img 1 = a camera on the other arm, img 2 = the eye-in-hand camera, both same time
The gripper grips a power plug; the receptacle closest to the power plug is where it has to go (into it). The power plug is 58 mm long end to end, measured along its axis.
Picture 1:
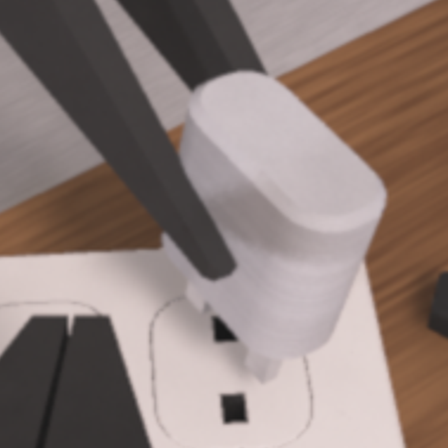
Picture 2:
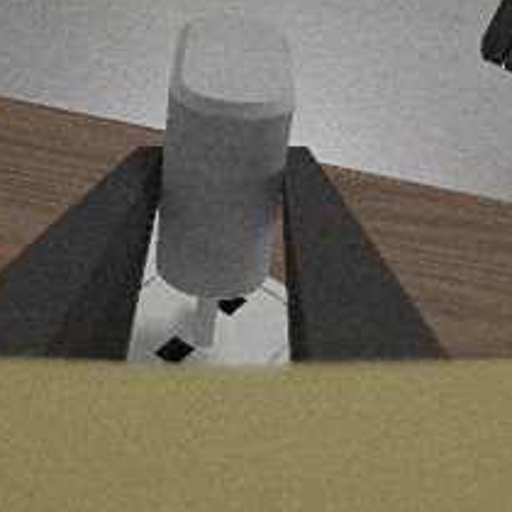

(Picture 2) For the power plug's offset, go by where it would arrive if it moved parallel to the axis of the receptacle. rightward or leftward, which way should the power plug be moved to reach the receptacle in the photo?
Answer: rightward

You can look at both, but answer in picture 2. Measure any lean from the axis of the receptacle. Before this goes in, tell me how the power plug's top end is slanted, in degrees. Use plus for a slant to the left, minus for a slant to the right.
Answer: +7°

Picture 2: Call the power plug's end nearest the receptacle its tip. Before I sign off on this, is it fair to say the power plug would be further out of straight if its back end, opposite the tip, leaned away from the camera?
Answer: Yes

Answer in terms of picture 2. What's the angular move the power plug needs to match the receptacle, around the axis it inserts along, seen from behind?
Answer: 31 degrees clockwise

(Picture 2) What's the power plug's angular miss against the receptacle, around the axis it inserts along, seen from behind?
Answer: 31 degrees counterclockwise

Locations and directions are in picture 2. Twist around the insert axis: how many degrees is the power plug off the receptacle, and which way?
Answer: 31°, counterclockwise

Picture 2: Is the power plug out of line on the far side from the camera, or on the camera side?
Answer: On the camera side, 2.2 mm.

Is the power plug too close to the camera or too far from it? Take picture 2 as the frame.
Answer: Too close

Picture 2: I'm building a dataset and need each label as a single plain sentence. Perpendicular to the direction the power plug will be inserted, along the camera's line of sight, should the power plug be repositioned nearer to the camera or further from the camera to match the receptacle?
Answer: It should be repositioned further from the camera.
